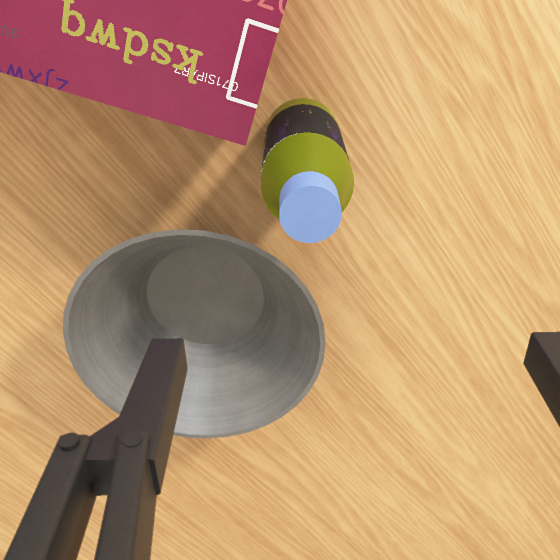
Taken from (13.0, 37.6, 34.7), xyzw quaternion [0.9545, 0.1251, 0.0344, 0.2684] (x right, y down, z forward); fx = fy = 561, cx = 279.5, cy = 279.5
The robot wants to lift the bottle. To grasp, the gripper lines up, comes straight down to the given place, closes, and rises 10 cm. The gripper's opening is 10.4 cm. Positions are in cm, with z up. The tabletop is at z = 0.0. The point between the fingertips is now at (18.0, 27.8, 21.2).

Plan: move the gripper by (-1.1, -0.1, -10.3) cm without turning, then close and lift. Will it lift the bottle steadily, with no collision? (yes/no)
yes
